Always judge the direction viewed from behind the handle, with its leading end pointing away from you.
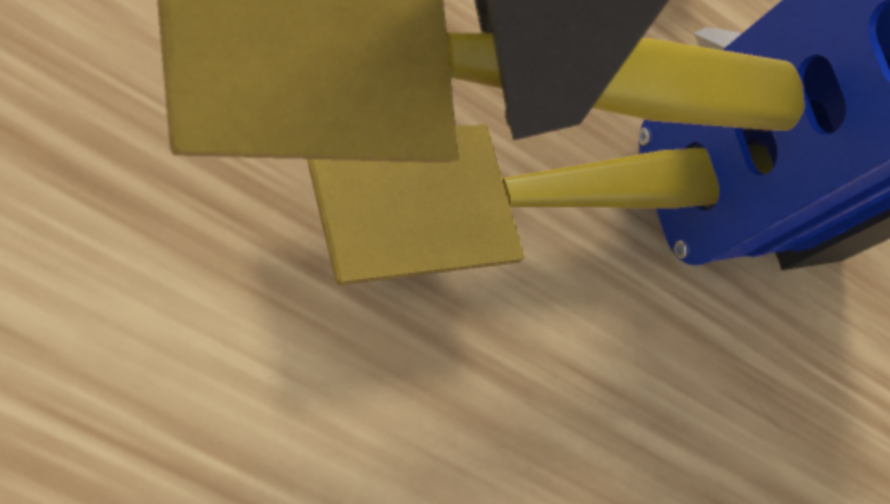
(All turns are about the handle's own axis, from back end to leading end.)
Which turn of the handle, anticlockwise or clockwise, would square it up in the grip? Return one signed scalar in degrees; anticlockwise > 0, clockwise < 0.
16
